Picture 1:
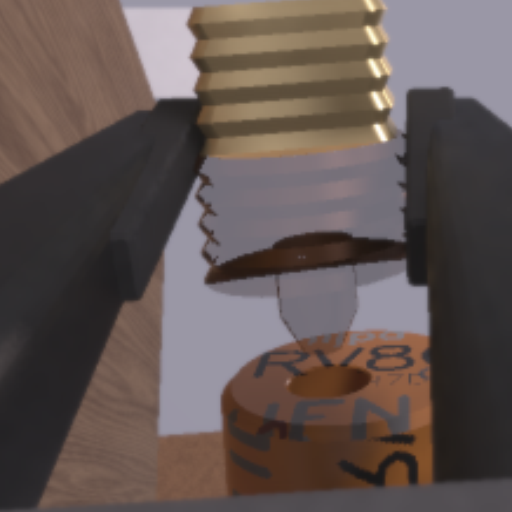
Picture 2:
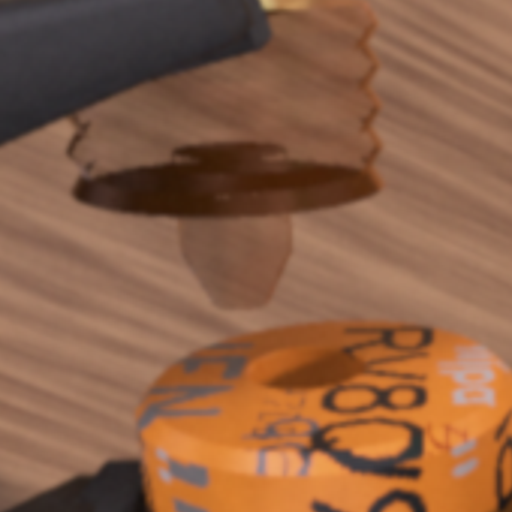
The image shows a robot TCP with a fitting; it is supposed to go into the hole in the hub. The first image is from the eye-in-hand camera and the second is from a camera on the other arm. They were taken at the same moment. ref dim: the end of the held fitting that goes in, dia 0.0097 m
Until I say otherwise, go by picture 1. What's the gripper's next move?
Tilt the fitting's back end 2° right, pivoting on its leading end. Move the fitting 1 mm right and 5 mm away from the camera. Then slide it straight in.
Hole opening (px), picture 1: [329, 380]
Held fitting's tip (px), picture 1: [322, 348]
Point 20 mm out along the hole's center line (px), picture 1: [321, 231]
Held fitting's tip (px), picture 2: [241, 303]
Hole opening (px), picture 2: [307, 367]
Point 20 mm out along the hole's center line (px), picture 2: [287, 152]
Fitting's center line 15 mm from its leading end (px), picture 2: [228, 135]
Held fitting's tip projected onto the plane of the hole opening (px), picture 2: [248, 369]
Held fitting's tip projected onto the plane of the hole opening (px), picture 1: [325, 397]

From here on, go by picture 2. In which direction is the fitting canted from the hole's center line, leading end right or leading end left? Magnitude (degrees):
Left, 2°

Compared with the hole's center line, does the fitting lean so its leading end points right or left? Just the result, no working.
Left
